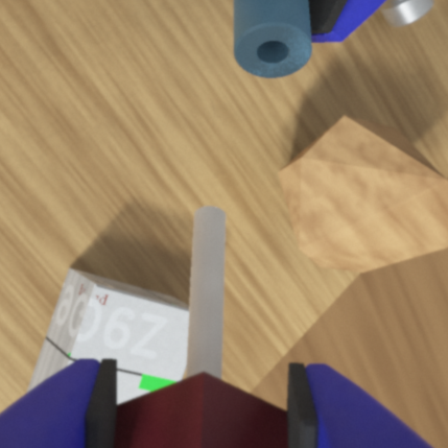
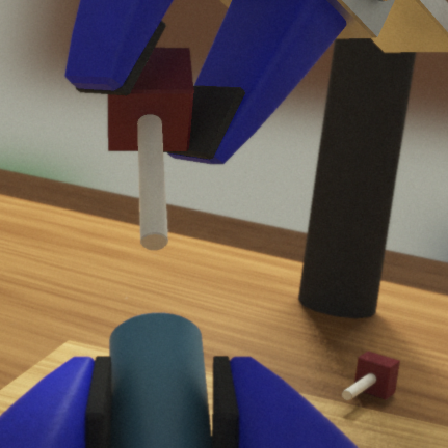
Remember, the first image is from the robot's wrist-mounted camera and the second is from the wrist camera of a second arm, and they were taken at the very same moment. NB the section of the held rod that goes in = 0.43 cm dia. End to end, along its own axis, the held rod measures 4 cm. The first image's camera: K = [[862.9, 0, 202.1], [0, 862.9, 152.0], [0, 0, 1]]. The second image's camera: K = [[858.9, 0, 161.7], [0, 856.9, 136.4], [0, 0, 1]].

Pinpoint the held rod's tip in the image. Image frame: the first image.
[210, 214]
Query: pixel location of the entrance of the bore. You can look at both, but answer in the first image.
[272, 53]
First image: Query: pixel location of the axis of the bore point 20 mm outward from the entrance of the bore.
[277, 160]
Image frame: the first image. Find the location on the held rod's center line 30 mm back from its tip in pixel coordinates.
[201, 430]
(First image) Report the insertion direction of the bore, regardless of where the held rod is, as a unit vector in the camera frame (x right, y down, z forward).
[0.02, -0.78, 0.62]
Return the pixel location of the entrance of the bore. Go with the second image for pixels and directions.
[155, 337]
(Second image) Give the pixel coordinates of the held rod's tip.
[154, 242]
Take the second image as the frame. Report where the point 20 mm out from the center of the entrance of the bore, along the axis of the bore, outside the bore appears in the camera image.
[148, 216]
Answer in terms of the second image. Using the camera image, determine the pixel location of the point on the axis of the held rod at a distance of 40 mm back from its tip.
[147, 77]
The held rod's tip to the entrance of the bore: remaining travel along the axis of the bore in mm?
24.1 mm
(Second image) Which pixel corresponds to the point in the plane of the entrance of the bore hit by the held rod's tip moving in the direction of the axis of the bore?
[162, 383]
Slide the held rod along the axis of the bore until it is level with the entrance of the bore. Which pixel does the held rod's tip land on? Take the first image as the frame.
[212, 83]
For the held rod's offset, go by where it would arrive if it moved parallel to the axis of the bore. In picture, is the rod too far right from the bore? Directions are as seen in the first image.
No
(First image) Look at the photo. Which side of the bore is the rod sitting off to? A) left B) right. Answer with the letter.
A
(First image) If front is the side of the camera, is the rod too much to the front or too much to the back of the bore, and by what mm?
Too much to the back, 6.4 mm.
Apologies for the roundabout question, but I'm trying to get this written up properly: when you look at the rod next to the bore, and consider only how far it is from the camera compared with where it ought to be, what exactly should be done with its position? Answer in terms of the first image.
Move it closer to the camera
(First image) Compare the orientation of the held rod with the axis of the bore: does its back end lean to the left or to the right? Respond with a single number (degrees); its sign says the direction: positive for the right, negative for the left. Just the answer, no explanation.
-1
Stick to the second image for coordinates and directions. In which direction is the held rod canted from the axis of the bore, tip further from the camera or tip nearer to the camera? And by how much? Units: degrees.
nearer, 1°
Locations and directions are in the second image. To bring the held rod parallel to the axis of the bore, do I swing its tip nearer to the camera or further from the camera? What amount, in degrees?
further, 1°
